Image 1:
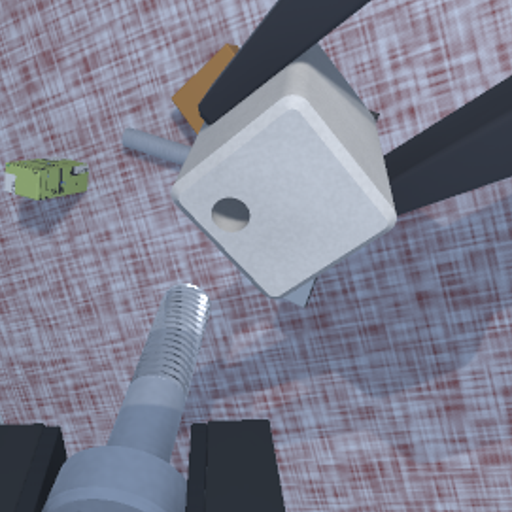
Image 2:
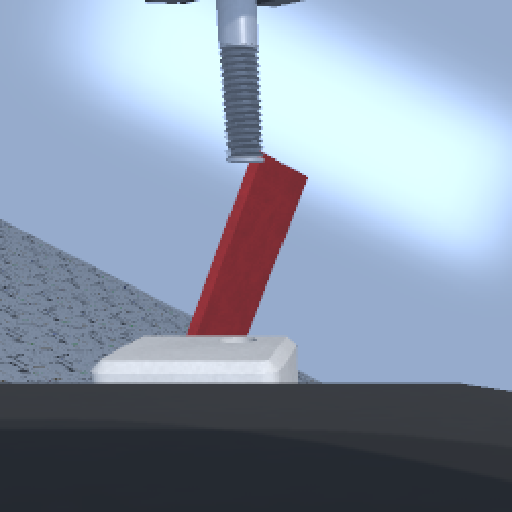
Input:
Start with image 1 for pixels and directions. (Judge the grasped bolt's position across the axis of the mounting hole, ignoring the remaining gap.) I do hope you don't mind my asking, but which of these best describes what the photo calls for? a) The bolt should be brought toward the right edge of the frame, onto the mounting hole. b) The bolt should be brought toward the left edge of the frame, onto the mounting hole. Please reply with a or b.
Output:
a
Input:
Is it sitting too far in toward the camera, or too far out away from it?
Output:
Too far in toward the camera
